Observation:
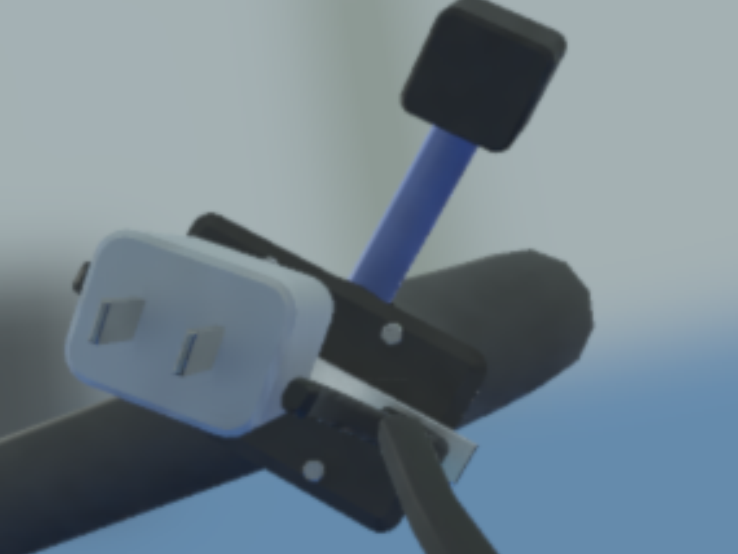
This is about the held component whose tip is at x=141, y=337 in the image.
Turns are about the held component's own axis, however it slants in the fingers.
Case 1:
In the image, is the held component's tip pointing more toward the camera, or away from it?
toward

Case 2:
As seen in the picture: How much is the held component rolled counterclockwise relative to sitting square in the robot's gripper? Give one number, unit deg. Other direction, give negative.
9

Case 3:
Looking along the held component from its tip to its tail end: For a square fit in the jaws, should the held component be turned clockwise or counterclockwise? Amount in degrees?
clockwise, 9°

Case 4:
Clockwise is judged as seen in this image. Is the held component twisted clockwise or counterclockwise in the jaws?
counterclockwise
